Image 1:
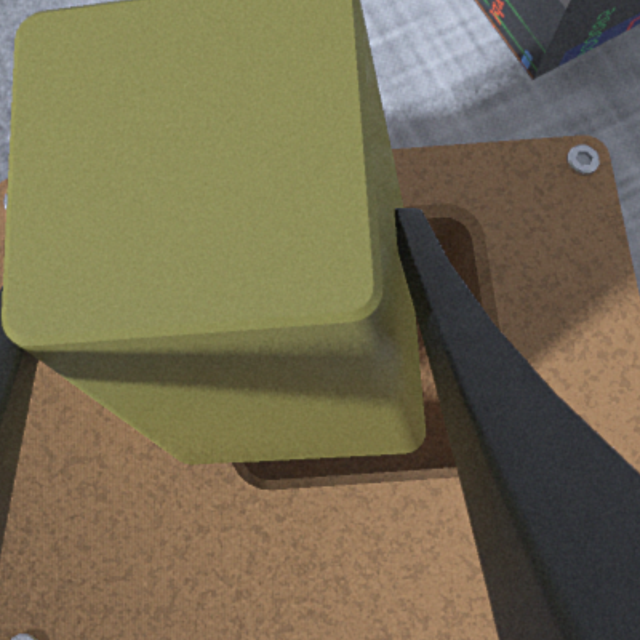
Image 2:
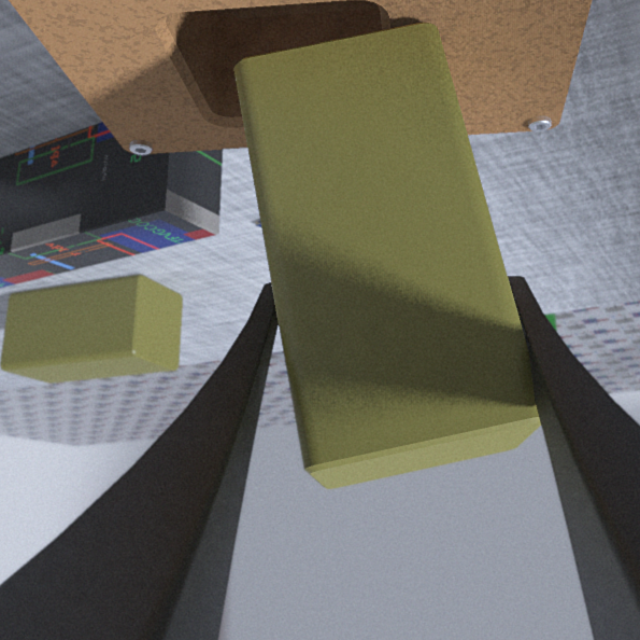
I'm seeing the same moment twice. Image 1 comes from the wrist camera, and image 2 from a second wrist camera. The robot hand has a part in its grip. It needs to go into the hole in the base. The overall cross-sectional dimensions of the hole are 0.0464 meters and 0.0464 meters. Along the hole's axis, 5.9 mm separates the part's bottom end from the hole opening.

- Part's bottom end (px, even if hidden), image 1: (291, 334)
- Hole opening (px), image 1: (360, 340)
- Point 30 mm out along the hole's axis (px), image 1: (376, 293)
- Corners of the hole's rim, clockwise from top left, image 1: (223, 229), (470, 211), (510, 462), (243, 480)
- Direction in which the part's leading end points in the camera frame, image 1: [0.23, 0.39, 0.89]
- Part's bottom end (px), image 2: (341, 91)
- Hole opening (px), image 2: (286, 71)
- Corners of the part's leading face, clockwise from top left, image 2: (235, 59), (433, 19), (427, 117), (265, 150)
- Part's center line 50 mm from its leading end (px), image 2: (387, 294)
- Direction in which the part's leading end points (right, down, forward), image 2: [-0.20, -0.91, 0.35]
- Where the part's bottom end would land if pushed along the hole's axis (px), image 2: (341, 69)
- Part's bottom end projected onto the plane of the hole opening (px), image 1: (290, 342)
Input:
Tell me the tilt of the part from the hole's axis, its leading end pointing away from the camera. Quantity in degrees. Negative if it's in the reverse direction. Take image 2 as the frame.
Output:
+0.6
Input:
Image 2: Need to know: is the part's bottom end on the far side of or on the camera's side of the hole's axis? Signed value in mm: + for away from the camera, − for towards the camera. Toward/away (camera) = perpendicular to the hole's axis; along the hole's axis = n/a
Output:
-1.3
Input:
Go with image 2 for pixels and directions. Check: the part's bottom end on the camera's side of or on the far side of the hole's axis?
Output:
Camera's side
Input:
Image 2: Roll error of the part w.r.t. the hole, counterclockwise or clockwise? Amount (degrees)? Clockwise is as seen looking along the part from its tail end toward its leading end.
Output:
Clockwise, 2.7°
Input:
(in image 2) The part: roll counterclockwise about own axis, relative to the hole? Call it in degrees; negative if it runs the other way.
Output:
-2.7
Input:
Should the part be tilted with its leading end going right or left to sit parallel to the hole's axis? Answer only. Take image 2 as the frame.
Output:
Right
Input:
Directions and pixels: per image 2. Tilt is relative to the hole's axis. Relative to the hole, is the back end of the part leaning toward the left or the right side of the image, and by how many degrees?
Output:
Toward the right side, 10.5 degrees
